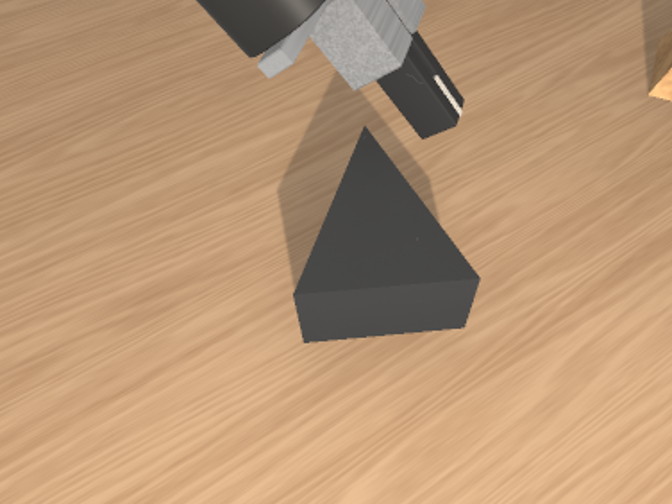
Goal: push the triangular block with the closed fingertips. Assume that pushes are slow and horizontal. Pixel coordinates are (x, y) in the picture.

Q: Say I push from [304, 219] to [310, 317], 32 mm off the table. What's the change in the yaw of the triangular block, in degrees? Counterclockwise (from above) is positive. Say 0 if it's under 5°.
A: 15
